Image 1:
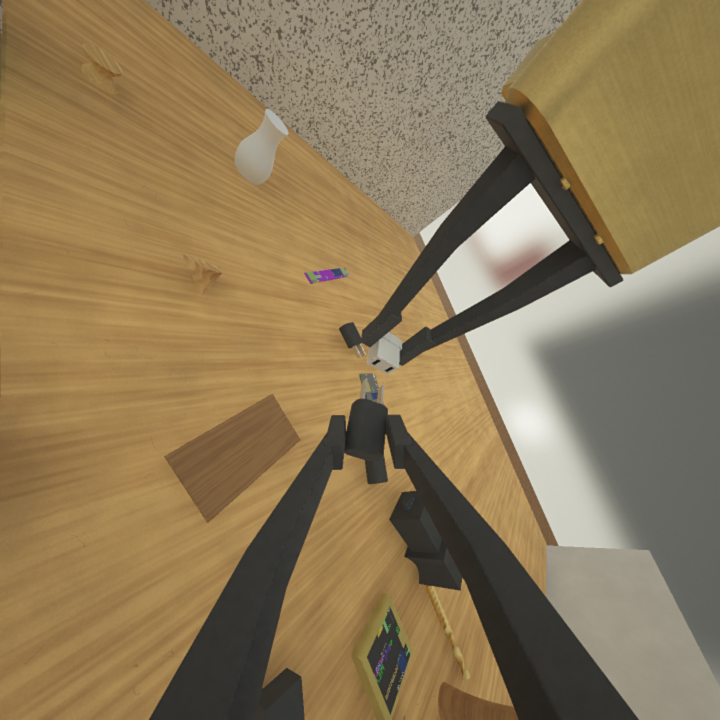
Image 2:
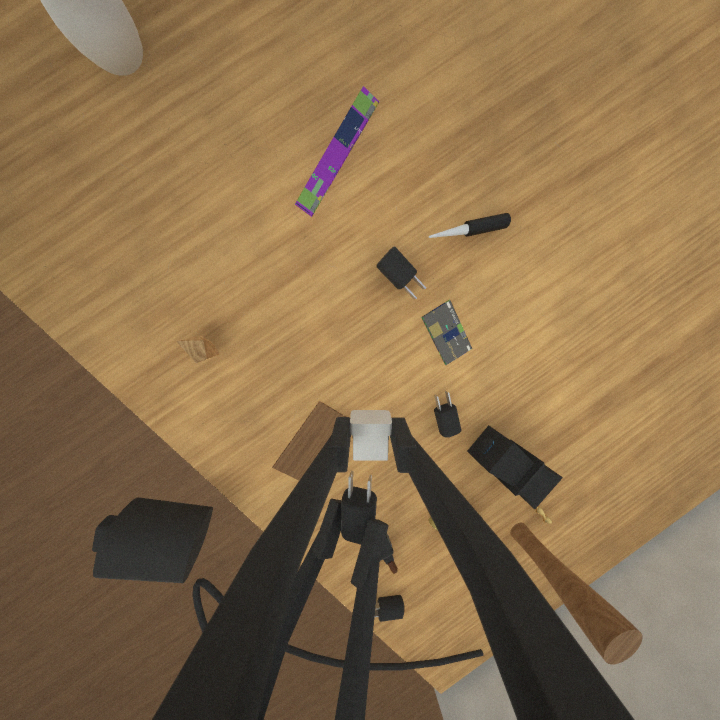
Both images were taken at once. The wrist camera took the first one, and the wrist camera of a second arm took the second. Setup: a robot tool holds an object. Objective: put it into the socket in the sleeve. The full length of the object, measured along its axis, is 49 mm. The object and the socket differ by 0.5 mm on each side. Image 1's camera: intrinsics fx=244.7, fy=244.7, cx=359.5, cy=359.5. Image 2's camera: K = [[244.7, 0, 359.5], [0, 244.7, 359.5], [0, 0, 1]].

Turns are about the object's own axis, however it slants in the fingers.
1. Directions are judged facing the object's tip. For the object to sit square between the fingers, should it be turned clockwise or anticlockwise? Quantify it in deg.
clockwise, 23°
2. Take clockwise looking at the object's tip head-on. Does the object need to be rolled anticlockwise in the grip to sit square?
no
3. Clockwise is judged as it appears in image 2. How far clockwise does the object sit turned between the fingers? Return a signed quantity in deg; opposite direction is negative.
-23
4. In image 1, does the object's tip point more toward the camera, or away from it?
away
